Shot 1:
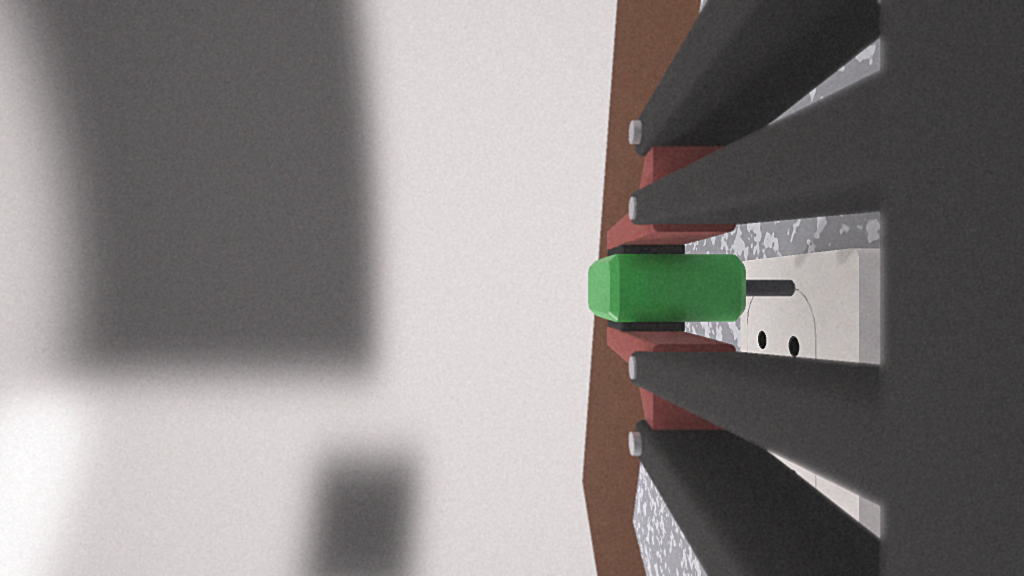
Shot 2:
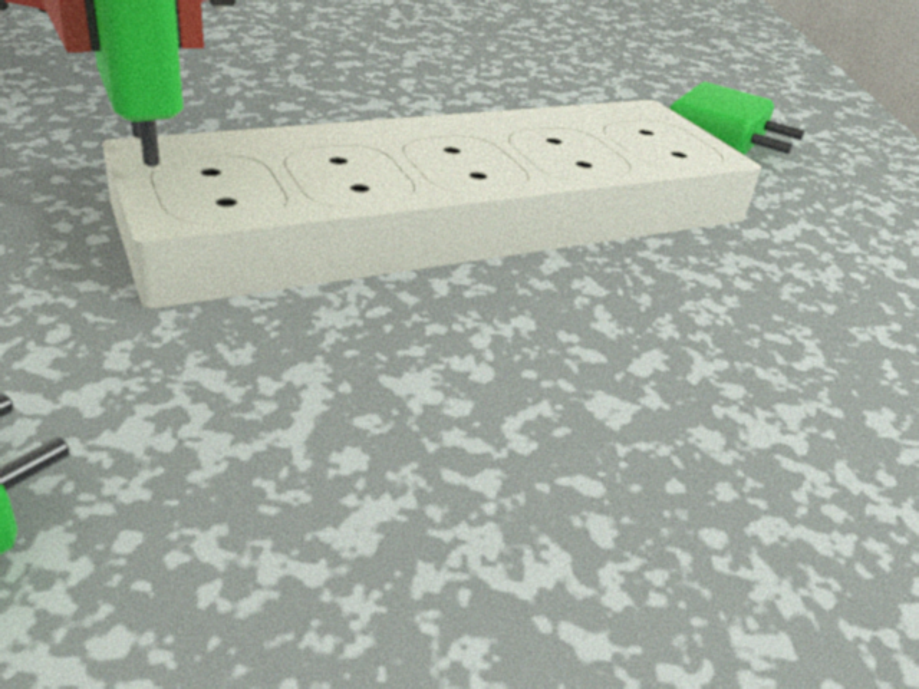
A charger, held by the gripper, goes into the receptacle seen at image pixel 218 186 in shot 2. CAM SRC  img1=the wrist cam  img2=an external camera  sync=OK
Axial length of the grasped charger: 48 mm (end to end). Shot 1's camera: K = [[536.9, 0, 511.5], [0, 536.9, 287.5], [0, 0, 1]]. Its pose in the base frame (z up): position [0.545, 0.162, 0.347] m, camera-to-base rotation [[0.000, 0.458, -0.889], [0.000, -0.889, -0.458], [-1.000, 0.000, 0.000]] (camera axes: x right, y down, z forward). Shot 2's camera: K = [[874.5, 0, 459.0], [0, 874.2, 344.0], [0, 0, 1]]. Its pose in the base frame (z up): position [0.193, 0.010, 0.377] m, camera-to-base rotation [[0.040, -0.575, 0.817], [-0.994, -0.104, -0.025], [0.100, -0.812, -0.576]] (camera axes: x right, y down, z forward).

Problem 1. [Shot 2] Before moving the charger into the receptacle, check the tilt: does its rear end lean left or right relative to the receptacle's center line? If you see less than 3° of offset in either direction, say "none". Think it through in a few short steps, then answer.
Tip at (146, 150)
30 mm back along its center line: (133, 38)
If it were straight, that would be at (133, 38)
The difference has a component of 0.0 px left
At about 4.22 px/mm, that's 0.0 / 4.22 = 0.0 mm
Its rear end leans asin(0.0 / 30) = 0° that way
Answer: none
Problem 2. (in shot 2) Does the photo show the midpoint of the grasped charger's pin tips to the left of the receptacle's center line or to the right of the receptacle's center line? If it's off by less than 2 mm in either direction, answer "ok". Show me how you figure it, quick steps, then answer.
Tip at (146, 150), receptacle at (218, 186)
Gap along the axis ≈ 6.9 mm
Pushed straight in, it lands at (148, 173)
Its miss has a component of 68.3 px left
Scale that way ≈ 3.81 px/mm
Offset = 68.3 / 3.81 = 17.9 mm
Answer: Left
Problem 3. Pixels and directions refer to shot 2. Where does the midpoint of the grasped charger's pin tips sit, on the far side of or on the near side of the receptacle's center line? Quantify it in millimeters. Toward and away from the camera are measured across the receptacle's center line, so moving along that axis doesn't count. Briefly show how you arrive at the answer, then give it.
Shot 2: tip at (146, 150), receptacle at (218, 186)
Shot 1: tip at (774, 288), receptacle at (777, 342)
Let g be the gap along the axis, d the offset away from shot 2's camera, and s the offset to the right in shot 2
s ≈ -18.0 mm
In shot 2 it looks 10.1 mm out along the axis: 0.9 g + 0.43 d + 0.02 s = 10.1
In shot 1 it looks 0.1 mm out along the axis: 0.9 g - 0.43 d + 0.11 s = 0.1
Solving: g = 7.0 mm, d = 9.7 mm
Answer: Far side, 9.7 mm
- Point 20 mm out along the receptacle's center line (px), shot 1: (709, 342)
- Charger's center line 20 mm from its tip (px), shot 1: (701, 288)
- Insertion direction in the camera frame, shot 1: [1.00, 0.00, 0.00]
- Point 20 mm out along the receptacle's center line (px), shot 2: (213, 116)
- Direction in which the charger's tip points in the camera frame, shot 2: [-0.10, 0.81, 0.58]
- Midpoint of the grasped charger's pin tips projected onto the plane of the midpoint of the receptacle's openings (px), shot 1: (799, 288)
